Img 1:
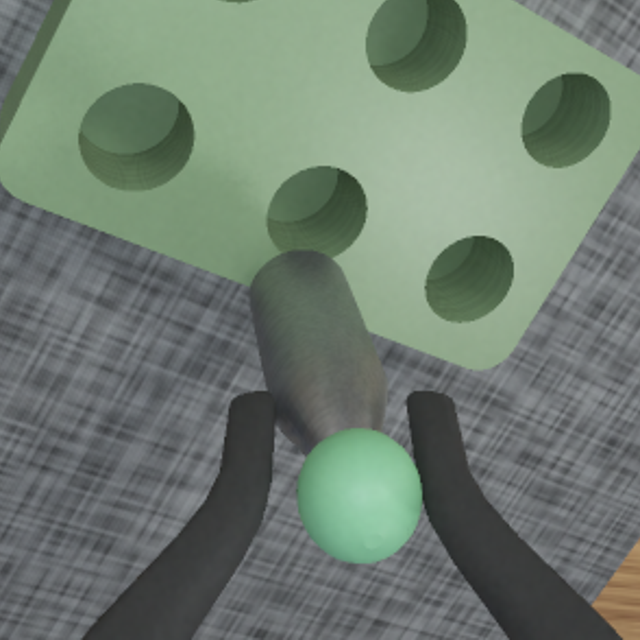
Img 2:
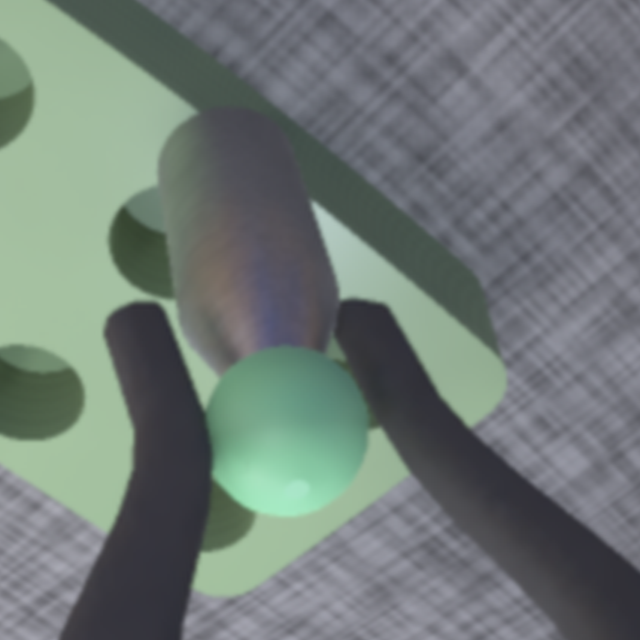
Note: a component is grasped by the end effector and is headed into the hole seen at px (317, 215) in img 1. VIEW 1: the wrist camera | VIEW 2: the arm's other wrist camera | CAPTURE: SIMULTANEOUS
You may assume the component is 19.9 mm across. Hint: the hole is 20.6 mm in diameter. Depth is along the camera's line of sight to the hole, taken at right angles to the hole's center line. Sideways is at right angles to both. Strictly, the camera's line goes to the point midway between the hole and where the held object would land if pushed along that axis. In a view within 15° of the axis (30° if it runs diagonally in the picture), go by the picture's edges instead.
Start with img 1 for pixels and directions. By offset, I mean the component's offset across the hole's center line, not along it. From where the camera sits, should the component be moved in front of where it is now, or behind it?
in front
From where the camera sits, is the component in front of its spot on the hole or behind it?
behind
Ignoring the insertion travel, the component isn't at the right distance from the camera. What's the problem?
It's too far from the camera.
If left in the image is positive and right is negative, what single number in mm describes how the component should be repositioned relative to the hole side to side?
-11.2 mm
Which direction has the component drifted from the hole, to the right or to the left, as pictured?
It has drifted to the left.
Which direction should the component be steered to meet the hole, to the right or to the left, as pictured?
It should be steered to the right.
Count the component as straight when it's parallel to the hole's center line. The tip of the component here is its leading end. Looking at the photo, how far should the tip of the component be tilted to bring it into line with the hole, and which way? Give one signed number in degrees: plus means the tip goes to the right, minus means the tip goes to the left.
-6°
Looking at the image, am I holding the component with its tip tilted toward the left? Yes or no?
No
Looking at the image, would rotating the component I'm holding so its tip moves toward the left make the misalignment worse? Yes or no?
No
